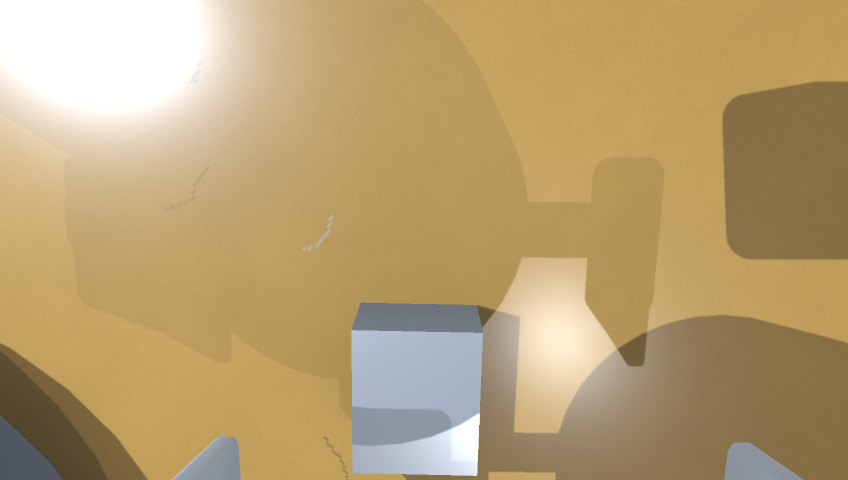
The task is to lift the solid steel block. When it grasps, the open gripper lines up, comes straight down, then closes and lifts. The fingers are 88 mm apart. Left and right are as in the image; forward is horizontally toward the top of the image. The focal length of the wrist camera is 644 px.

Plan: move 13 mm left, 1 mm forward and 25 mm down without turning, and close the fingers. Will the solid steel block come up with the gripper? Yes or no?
Yes
